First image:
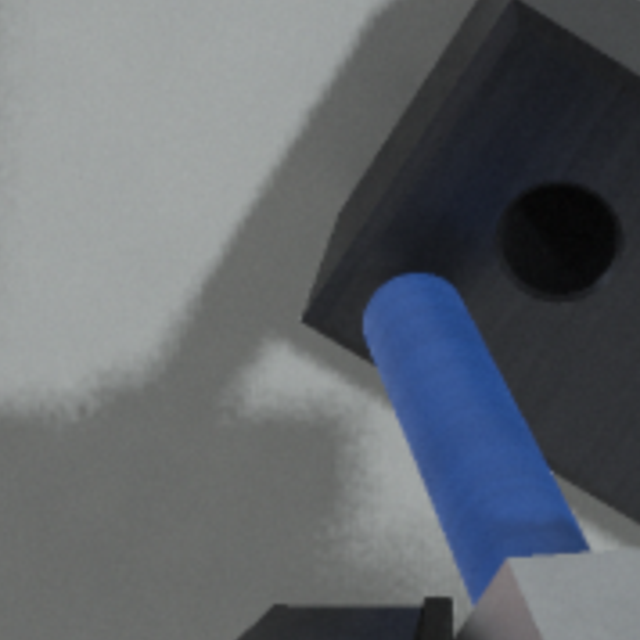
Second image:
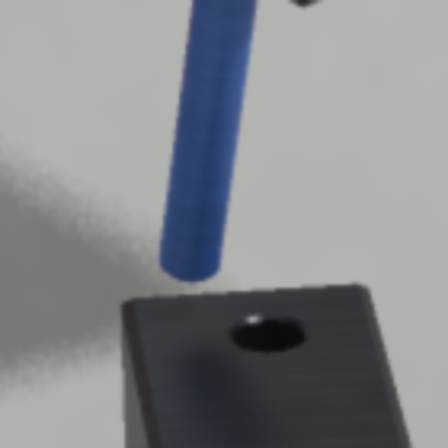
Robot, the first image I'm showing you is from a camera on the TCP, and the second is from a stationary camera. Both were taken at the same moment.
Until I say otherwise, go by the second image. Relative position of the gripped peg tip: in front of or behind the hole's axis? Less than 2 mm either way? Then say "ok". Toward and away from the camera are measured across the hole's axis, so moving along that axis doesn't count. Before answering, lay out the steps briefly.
The second image: leading end at (188, 266), hole at (268, 333)
The first image: leading end at (412, 316), hole at (559, 242)
Let g be the gap along the axis, d the offset away from the second image's camera, and s the offset to the right in the second image
s ≈ -7.9 mm
In the second image it looks 6.9 mm out along the axis: 0.88 g + 0.47 d = 6.9
In the first image it looks -8.7 mm across the axis (right is positive): -0.82 d + 0.58 s = -8.7
Solving: g = 5.2 mm, d = 5.0 mm
Answer: behind
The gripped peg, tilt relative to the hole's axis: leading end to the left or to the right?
left
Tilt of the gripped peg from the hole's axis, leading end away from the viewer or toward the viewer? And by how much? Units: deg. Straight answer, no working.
away, 14 degrees
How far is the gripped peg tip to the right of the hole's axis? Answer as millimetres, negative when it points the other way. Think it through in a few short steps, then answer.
Leading end at (188, 266), hole at (268, 333)
Gap along the axis ≈ 5.2 mm
Pushed straight in, it lands at (189, 311)
Its miss has a component of 78.3 px to the left
Scale that way ≈ 9.93 px/mm
Offset = 78.3 / 9.93 = 7.9 mm
Answer: -7.9
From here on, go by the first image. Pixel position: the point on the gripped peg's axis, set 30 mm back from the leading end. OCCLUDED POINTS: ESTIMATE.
(525, 563)
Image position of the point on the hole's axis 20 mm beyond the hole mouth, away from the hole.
(551, 364)
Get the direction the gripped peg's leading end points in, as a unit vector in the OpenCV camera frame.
[-0.23, -0.36, 0.90]
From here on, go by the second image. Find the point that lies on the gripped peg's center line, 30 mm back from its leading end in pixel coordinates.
(220, 33)
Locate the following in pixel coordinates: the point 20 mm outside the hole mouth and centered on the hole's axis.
(266, 153)
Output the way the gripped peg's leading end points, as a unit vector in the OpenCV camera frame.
[-0.10, 0.67, 0.73]
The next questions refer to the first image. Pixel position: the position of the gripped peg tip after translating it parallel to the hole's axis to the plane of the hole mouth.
(419, 287)
